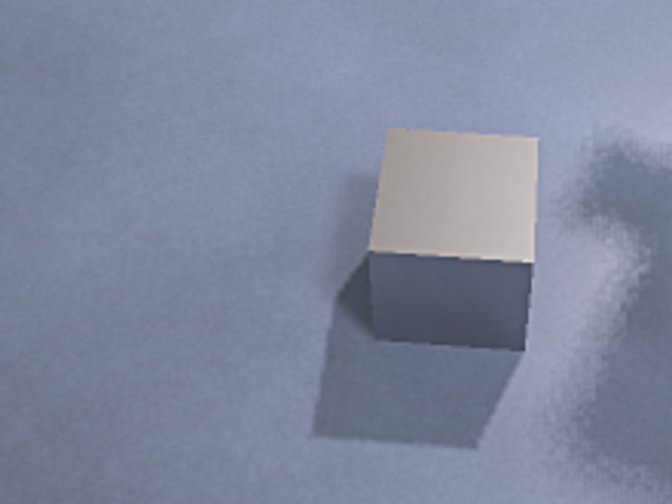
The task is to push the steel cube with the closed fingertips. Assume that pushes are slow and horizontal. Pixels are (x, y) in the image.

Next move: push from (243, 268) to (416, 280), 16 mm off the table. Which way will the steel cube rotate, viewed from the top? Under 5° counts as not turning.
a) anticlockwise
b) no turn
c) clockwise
a
